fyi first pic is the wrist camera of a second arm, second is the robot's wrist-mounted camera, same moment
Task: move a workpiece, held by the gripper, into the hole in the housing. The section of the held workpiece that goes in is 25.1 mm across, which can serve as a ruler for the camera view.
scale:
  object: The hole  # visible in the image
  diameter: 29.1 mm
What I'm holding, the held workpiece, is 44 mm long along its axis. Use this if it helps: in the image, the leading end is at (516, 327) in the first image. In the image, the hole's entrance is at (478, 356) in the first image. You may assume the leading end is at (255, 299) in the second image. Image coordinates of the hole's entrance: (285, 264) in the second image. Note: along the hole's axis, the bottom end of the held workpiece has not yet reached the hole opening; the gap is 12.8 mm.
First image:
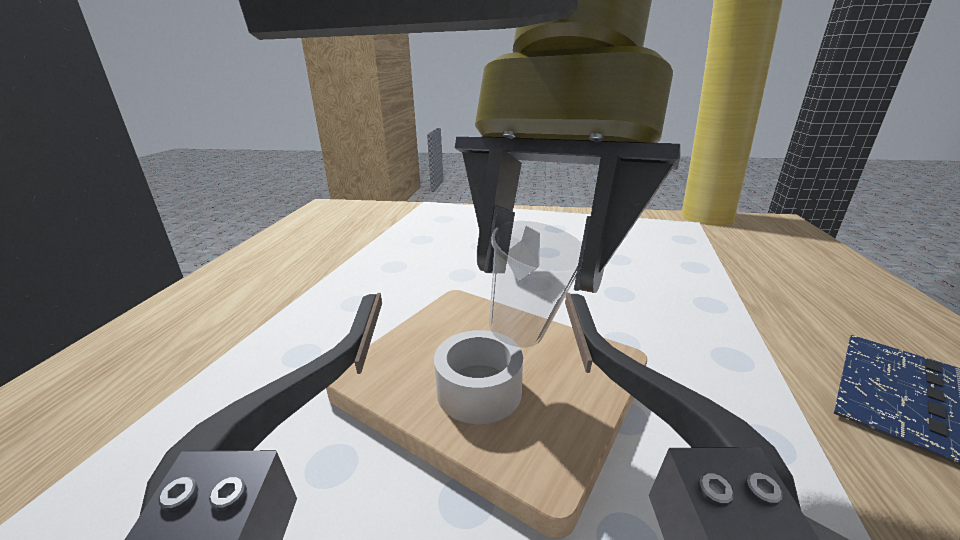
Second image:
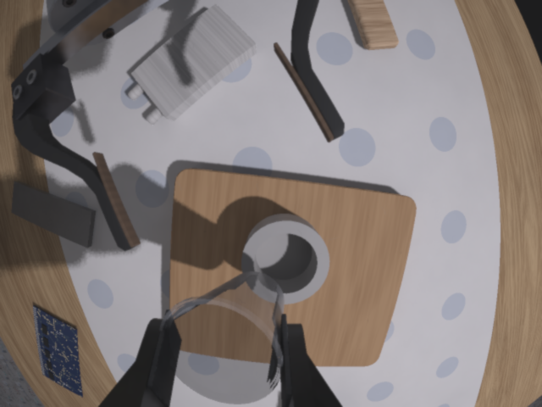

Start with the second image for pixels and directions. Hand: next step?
Tilt the workpiece's rear end 12 degrees to the right, pivoting on its leading end. Move the workpiece 14 mm to the right and 11 mm toward the viewer. Then slide it straight in.
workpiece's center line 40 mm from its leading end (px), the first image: (538, 251)
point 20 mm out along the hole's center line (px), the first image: (477, 319)
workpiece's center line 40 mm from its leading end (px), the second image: (220, 351)
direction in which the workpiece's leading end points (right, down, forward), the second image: [0.21, -0.10, 0.97]
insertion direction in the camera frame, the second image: [0.00, -0.12, 0.99]
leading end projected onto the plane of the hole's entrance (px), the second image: (256, 287)
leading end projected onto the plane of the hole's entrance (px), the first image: (515, 350)
